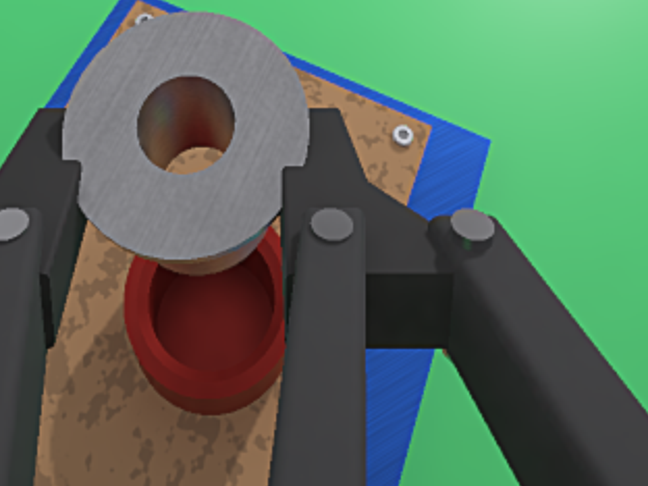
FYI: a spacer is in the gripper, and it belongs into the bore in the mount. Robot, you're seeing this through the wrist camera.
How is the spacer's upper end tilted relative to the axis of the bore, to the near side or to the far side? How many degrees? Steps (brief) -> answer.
If it were straight, the spacer would be seen about 21° from end-on
It's seen about 17° from end-on
Its upper end leans 21 - 17 = 4° to the near side, so its leading end points to the far side
Final answer: Near side, 4°

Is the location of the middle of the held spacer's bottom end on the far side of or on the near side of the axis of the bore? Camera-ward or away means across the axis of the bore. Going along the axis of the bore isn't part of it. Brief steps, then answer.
Leading end at (200, 189), bore at (211, 292)
Gap along the axis ≈ 42.0 mm
Pushed straight in, it lands at (210, 276)
Its miss has a component of 16.1 px to the far side
Scale that way ≈ 5.83 px/mm
Offset = 16.1 / 5.83 = 2.8 mm
Final answer: Far side
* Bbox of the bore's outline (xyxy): [147, 225, 275, 368]
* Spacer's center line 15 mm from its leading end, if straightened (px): (196, 147)
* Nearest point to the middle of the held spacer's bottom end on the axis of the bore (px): (201, 207)
